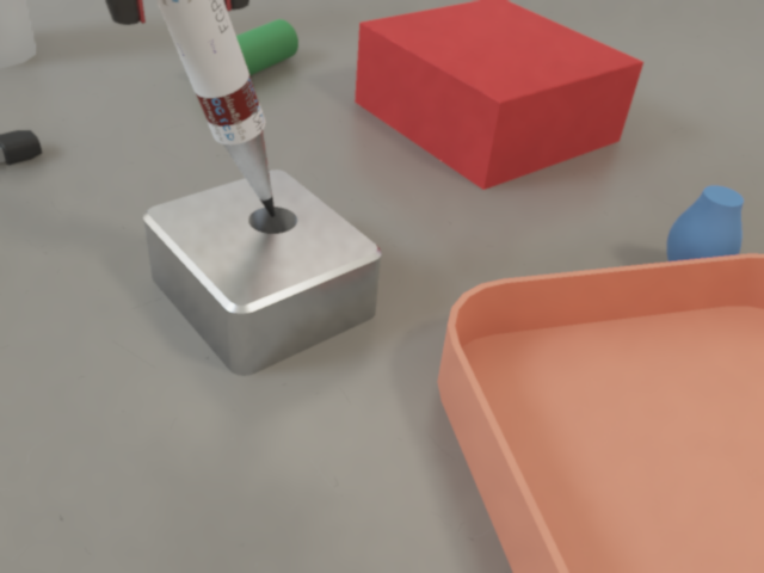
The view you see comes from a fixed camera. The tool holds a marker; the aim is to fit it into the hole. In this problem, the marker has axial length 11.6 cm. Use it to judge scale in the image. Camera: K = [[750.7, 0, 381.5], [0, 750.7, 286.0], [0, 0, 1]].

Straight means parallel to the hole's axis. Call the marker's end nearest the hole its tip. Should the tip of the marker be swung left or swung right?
It should be swung left.
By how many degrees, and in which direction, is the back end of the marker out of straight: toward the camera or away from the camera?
7.5°, toward the camera
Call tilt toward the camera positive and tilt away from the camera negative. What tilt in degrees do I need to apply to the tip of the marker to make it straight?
+7.5°
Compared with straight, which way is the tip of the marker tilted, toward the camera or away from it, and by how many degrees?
Away from the camera, 7.5°
